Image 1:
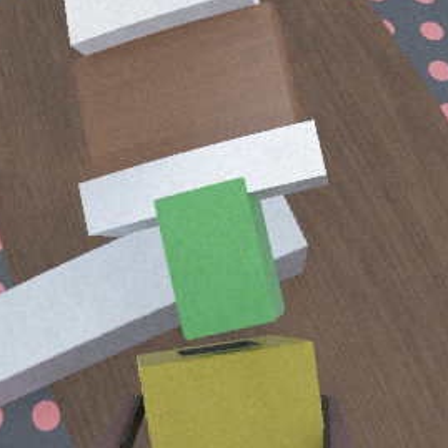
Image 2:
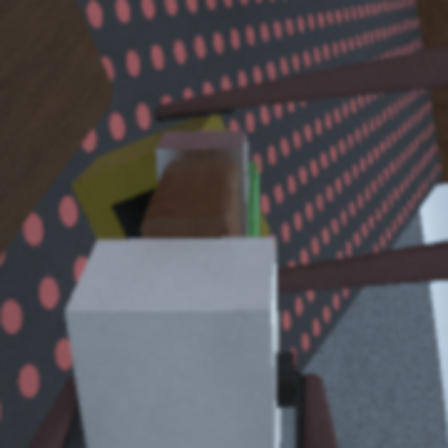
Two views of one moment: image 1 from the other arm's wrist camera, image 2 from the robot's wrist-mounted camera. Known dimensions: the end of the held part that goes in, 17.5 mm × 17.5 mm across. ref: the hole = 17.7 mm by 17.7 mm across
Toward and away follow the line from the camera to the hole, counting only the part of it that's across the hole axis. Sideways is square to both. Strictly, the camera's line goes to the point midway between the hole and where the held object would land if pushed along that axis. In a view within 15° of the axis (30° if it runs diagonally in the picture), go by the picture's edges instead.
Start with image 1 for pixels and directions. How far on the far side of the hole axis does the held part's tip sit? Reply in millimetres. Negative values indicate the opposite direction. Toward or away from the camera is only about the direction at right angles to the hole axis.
-17.0
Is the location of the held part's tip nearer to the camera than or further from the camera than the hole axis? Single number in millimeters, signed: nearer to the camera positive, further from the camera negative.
17.0
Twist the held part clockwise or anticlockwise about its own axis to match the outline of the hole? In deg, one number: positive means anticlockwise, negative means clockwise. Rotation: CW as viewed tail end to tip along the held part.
21.5
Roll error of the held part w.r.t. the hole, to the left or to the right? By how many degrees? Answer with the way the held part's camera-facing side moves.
21.5° left
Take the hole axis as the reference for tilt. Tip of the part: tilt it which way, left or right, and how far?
5.5° to the left
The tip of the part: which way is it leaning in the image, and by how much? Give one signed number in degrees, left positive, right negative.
-5.5°
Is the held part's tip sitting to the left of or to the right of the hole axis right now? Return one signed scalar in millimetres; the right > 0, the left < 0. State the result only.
5.0
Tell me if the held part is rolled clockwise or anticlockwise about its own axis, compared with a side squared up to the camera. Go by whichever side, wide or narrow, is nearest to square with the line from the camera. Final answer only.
Clockwise
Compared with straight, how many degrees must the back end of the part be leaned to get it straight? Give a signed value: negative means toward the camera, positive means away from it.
+1.7°
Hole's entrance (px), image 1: (217, 347)
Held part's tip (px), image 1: (238, 325)
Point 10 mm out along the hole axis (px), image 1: (211, 304)
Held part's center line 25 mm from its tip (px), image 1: (210, 202)
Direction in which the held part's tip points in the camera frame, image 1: [0.22, 0.97, 0.11]
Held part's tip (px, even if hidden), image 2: (220, 197)
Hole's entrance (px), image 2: (159, 225)
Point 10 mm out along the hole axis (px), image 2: (150, 239)
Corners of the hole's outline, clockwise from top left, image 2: (110, 205), (177, 178), (208, 245), (141, 270)
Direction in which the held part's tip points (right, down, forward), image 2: [0.01, -0.43, 0.90]
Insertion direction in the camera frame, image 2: [0.06, -0.35, 0.94]
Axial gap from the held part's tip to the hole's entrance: 5.1 mm
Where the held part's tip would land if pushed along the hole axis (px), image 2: (223, 190)
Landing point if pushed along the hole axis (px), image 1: (241, 351)
